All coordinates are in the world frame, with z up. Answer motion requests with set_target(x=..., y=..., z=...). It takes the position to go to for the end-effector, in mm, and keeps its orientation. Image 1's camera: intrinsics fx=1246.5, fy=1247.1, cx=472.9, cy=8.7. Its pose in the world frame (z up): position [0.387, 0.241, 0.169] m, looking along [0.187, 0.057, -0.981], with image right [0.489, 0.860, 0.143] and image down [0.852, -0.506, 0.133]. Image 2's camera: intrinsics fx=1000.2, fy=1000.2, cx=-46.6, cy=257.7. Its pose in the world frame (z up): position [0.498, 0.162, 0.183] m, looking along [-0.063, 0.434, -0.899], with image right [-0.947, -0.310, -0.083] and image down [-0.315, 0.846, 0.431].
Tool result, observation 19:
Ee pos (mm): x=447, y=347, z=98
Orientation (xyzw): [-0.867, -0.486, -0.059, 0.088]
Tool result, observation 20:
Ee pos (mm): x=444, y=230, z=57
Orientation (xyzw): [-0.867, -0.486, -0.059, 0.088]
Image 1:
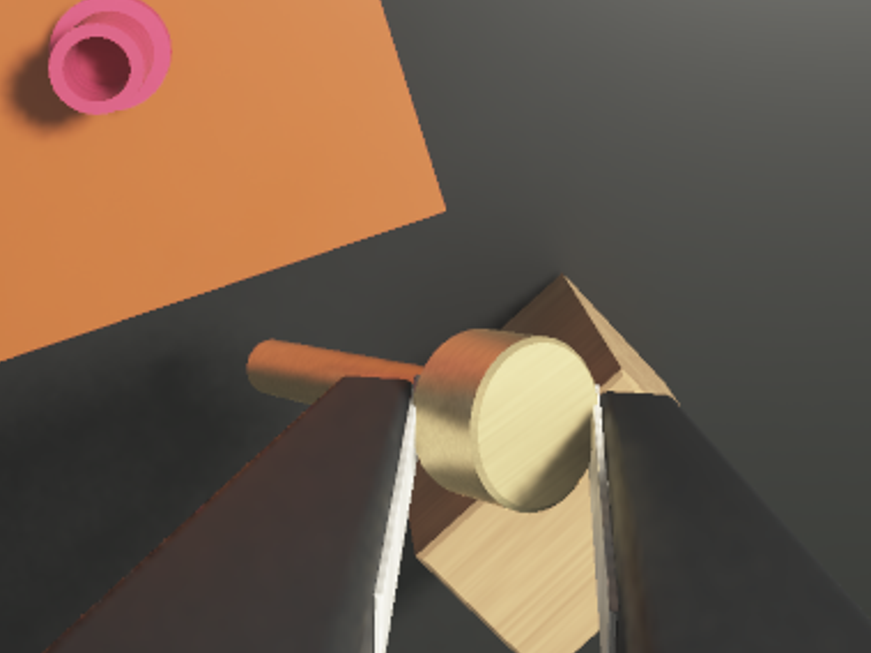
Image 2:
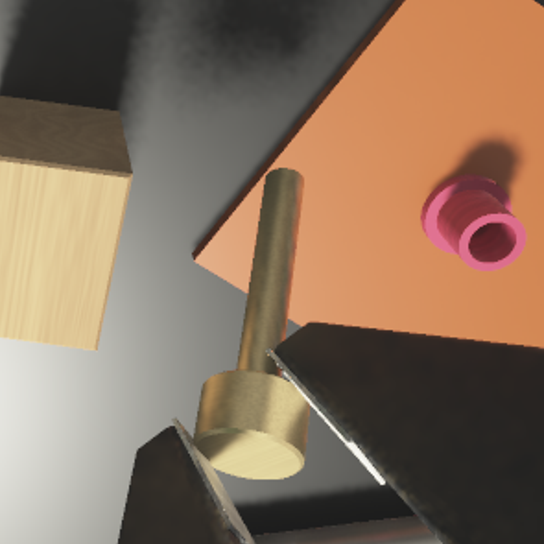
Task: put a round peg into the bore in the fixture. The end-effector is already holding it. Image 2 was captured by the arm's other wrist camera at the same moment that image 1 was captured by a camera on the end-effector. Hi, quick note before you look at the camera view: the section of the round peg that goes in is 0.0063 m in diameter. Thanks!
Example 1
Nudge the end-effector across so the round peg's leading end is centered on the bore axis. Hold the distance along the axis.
set_target(x=403, y=230, z=57)
